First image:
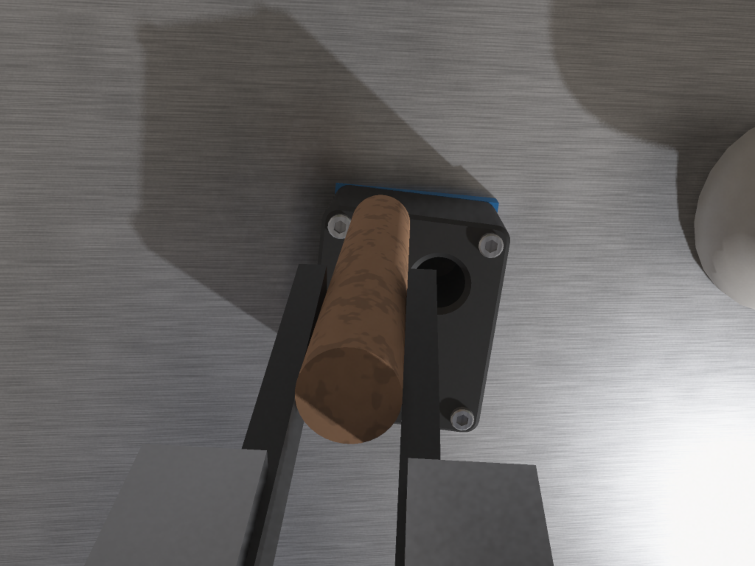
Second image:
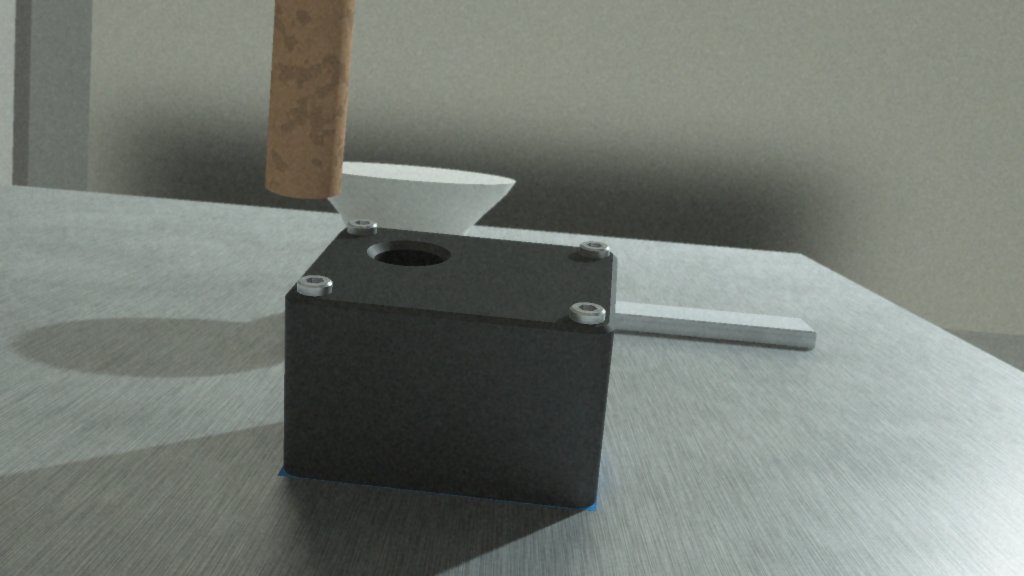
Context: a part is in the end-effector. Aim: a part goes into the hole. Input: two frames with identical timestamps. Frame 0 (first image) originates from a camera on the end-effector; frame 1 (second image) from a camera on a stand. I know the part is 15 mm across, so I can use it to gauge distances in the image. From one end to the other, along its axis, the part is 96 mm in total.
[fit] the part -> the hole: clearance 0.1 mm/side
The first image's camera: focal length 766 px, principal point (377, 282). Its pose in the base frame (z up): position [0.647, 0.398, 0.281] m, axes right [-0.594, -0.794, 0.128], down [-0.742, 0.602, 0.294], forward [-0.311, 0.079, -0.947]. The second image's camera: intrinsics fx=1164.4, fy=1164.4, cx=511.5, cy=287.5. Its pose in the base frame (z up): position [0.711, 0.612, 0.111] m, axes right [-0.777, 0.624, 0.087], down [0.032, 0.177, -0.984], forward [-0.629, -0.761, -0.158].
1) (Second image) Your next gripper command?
Swing the part's back end 3° left, pivoting on its leading end. Shift the part 22 mm right and 14 mm away from the camera. Then push it straight in.
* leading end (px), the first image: (380, 223)
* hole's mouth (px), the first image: (438, 284)
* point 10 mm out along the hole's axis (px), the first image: (440, 294)
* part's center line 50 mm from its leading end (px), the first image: (368, 287)
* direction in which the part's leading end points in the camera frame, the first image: [0.05, -0.32, 0.94]
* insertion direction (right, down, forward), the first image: [0.04, -0.28, 0.96]
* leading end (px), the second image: (303, 188)
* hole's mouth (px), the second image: (409, 252)
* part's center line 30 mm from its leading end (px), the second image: (312, 37)
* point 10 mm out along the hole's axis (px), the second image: (411, 209)
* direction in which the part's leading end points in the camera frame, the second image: [-0.12, 0.94, 0.33]
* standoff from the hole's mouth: 17 mm
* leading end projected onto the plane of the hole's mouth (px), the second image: (302, 269)
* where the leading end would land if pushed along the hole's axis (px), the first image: (383, 211)
